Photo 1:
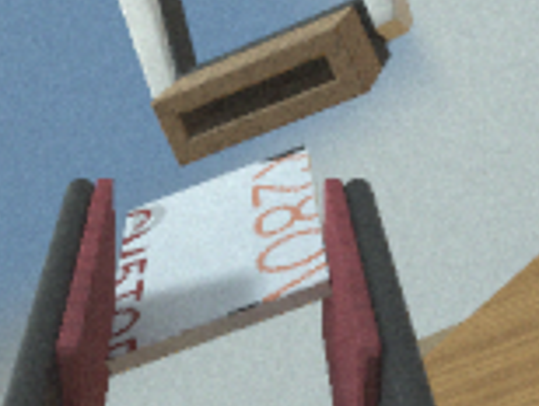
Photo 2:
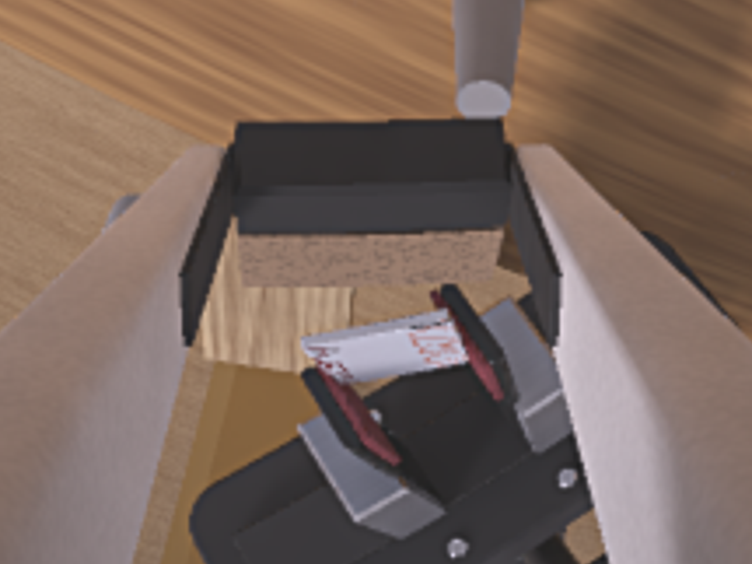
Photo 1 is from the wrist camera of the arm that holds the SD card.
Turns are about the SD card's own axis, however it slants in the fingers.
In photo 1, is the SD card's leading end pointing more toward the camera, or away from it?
away

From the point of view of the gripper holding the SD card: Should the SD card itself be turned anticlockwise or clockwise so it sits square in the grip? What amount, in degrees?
clockwise, 22 deg

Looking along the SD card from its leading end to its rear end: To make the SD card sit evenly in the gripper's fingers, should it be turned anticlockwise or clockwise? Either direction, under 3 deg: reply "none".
anticlockwise

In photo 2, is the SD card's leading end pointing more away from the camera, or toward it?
toward

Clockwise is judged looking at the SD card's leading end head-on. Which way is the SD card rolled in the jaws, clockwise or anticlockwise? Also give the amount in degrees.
clockwise, 22 deg
